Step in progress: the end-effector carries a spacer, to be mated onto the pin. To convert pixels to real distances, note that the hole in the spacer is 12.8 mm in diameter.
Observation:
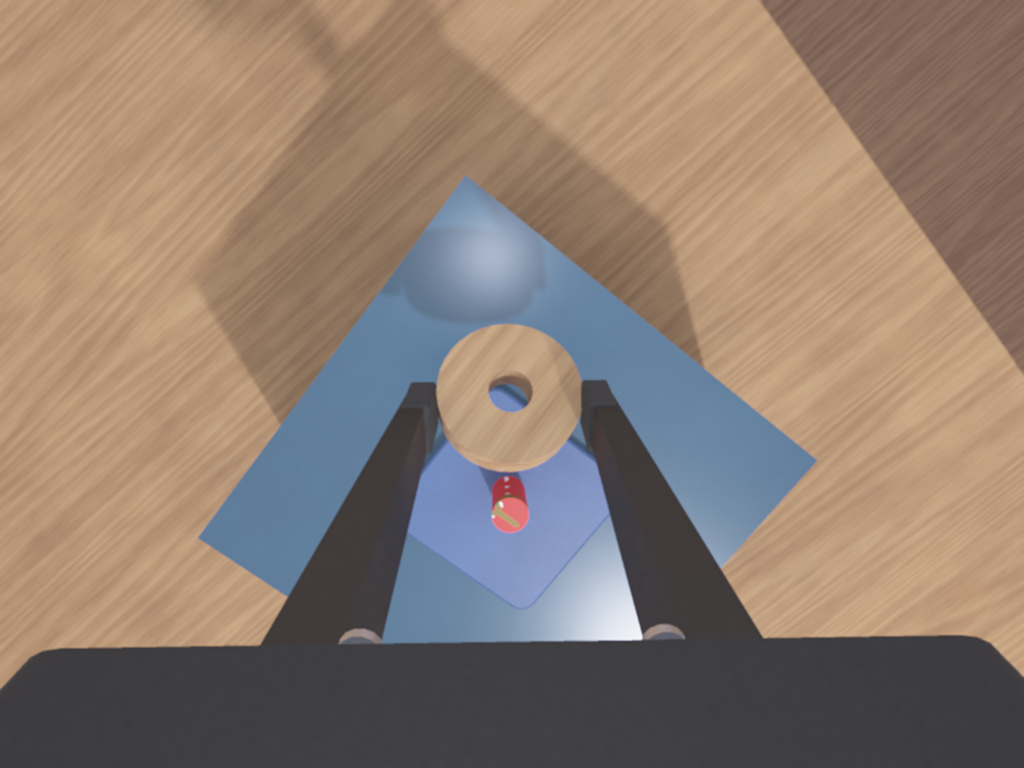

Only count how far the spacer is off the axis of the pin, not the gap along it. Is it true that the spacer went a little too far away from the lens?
No
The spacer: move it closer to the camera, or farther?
Farther
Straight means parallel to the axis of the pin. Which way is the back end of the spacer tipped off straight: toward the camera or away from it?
The back end is tipped toward the camera.
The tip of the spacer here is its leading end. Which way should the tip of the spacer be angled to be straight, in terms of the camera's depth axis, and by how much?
Toward the camera, 31°
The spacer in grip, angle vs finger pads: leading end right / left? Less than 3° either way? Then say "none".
Left
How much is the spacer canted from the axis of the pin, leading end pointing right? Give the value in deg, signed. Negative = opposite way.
-7
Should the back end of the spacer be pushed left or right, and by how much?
Left, 7°
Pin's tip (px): [510, 515]
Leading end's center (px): [506, 403]
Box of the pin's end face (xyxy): [491, 497, 528, 532]
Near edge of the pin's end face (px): [508, 497]
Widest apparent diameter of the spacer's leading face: 139 px
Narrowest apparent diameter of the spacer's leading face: 130 px
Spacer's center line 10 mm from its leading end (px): [510, 392]
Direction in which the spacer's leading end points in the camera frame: [-0.10, 0.34, 0.93]
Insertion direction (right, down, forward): [-0.03, -0.20, 0.98]
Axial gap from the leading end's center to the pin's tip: 11.0 mm
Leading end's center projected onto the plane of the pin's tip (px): [505, 395]
